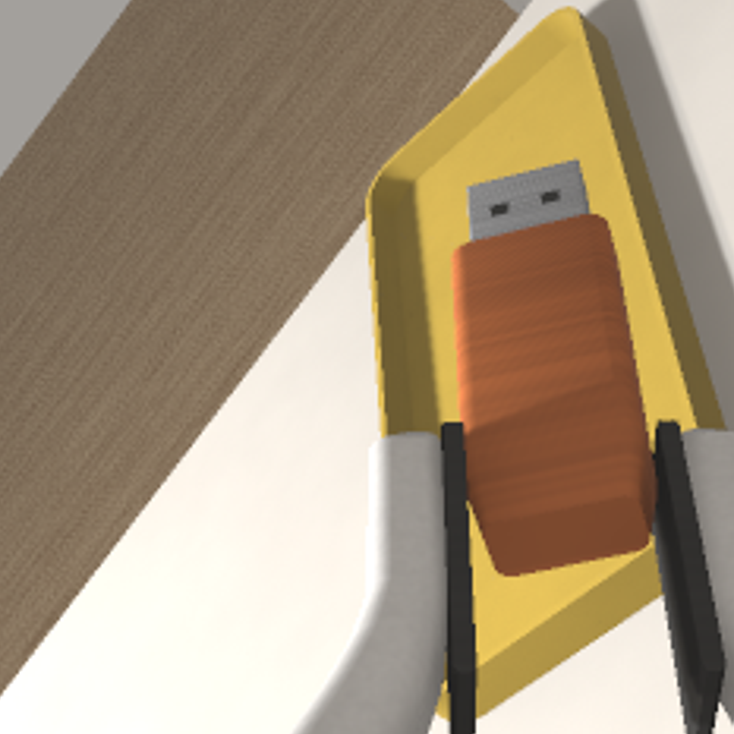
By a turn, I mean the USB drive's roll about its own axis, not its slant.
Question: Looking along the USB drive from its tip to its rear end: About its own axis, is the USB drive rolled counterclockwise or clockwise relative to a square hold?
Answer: clockwise
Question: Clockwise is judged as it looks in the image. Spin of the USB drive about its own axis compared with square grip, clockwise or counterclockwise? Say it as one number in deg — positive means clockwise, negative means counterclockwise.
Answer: -16.0
